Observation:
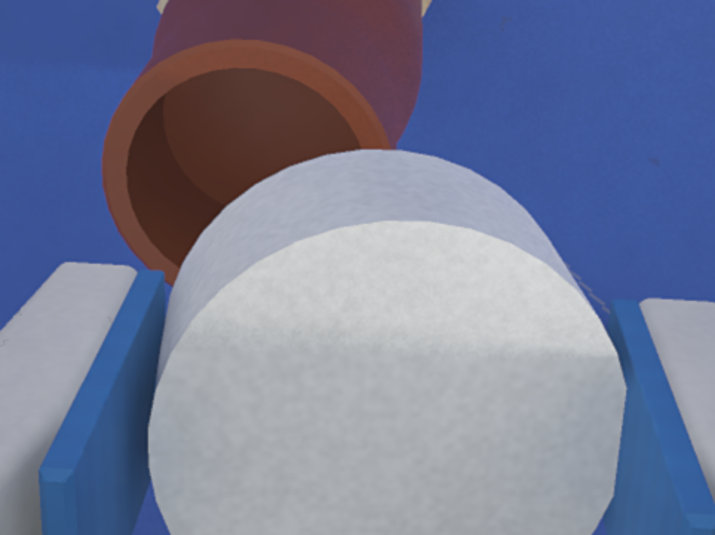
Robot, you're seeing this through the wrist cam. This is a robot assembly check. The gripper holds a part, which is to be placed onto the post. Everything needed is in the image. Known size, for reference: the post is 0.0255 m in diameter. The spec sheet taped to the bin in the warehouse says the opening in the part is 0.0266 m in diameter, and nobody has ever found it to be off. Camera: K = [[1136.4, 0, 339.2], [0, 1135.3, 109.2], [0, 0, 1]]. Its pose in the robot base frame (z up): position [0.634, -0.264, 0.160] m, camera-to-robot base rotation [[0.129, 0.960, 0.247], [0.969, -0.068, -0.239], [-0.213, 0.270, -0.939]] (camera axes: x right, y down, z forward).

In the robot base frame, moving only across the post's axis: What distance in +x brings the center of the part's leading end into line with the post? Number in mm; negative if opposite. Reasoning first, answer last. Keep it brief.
Move right ≈ -12.2 mm, along [0.31, 0.94, -0.16]
Move away from the camera ≈ -4.4 mm, along [0.94, -0.32, -0.04]
x: -12.2 × 0.31 + -4.4 × 0.94 = -7.9 mm
Final answer: -7.9
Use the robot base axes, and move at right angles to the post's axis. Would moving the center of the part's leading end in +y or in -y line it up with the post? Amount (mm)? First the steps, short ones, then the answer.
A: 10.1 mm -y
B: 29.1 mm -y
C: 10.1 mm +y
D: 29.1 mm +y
Move right ≈ -12.2 mm, along [0.31, 0.94, -0.16]
Move away from the camera ≈ -4.4 mm, along [0.94, -0.32, -0.04]
y: -12.2 × 0.94 + -4.4 × -0.32 = -10.1 mm
Final answer: A
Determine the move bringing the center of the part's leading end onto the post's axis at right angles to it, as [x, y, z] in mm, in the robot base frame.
[-8.0, -10.0, 2.2]
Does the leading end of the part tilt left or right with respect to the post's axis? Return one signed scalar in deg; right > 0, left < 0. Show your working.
Leading end at (370, 342)
10 mm back along its center line: (385, 413)
If it were straight, that would be at (364, 421)
The difference has a component of 18.6 px right
At about 14.84 px/mm, that's 18.6 / 14.84 = 1.3 mm
Its rear end leans asin(1.3 / 10) = 7° that way, so its leading end points left
Final answer: -7
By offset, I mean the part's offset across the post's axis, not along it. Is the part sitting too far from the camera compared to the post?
Yes
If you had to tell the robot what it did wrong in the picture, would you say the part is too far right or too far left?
I'd say it's too far right.
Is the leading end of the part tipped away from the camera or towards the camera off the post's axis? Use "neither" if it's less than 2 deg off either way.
away
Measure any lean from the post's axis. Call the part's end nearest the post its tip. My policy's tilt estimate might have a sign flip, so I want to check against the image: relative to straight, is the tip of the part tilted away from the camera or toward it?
The tip is tilted away from the camera.
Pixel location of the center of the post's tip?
(246, 183)
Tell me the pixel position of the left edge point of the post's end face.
(106, 155)
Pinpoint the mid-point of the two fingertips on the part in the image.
(381, 366)
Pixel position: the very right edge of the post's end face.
(386, 211)
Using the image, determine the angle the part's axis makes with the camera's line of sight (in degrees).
29
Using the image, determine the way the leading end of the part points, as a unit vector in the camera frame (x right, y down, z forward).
[-0.08, -0.29, 0.96]
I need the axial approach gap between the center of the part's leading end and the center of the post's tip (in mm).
14.0
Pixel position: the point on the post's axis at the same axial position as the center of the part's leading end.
(220, 260)
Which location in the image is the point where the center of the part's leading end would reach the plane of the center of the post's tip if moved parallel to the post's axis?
(376, 255)
